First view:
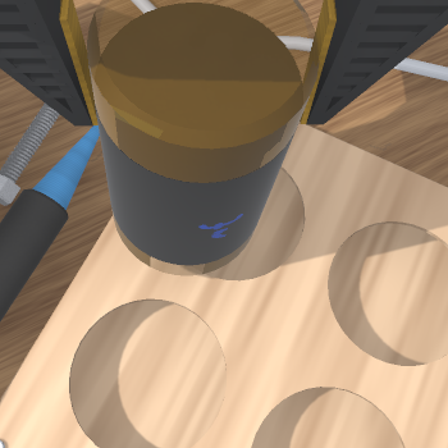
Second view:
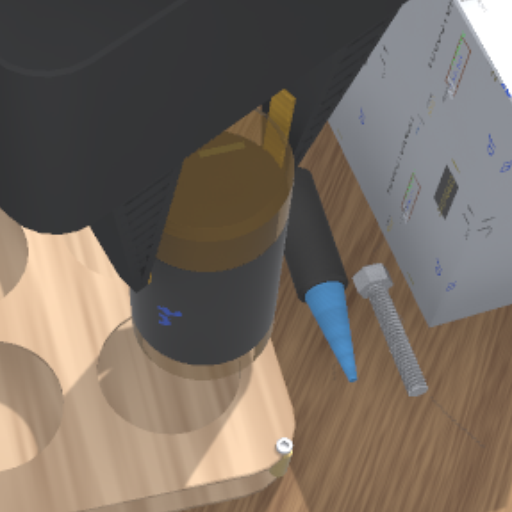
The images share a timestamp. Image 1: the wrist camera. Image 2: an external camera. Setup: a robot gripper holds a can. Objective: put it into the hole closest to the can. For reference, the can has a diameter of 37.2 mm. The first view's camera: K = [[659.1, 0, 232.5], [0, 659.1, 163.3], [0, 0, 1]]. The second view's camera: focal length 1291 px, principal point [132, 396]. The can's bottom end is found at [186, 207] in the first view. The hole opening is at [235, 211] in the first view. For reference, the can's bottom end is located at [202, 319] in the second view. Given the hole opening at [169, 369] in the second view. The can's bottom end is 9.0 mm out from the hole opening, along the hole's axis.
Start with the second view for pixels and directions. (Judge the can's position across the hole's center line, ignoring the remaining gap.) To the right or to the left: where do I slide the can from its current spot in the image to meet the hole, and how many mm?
To the left, 7.4 mm
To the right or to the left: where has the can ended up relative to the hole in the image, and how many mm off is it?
To the right, 7.4 mm
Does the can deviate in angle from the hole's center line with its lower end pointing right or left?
Right
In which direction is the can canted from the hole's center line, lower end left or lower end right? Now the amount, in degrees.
Right, 2.6°
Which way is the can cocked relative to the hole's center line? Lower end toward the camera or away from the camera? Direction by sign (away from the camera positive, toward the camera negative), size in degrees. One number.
2.8
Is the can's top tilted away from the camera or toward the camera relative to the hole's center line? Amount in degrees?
Toward, 2.8°
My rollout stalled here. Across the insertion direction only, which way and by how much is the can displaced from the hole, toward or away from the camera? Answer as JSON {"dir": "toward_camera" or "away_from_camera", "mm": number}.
{"dir": "away_from_camera", "mm": 11.1}
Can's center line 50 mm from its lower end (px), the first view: [197, 112]
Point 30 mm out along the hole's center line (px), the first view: [240, 165]
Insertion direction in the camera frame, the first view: [-0.04, 0.42, 0.91]
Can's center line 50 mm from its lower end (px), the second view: [205, 220]
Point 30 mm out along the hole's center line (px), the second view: [173, 313]
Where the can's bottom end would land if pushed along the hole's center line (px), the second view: [200, 336]
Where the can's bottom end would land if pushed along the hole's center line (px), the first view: [186, 219]
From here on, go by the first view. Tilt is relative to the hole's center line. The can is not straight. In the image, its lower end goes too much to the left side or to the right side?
left
